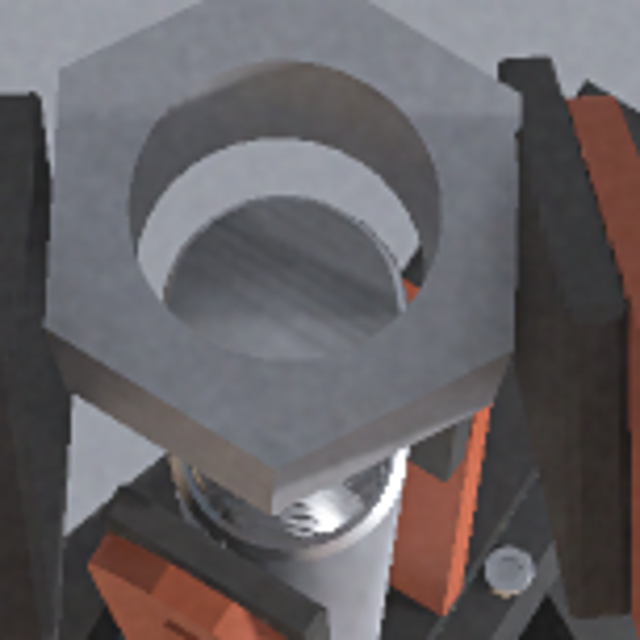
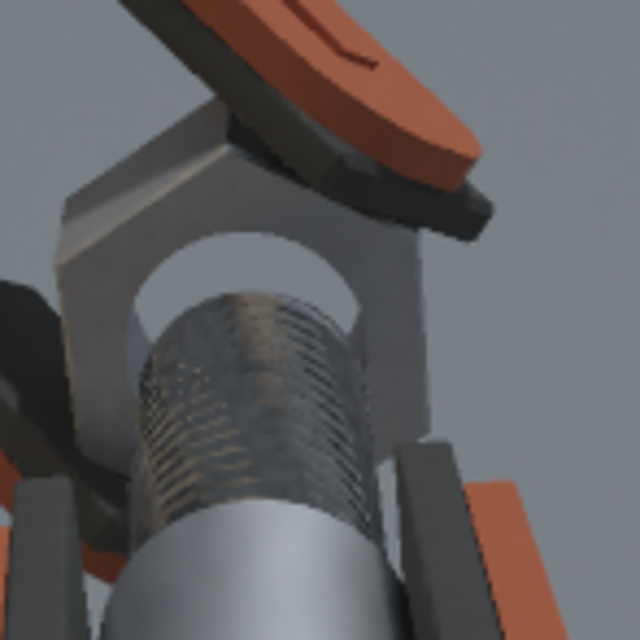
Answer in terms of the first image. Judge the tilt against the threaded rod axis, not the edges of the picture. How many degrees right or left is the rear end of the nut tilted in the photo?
1.8° right.
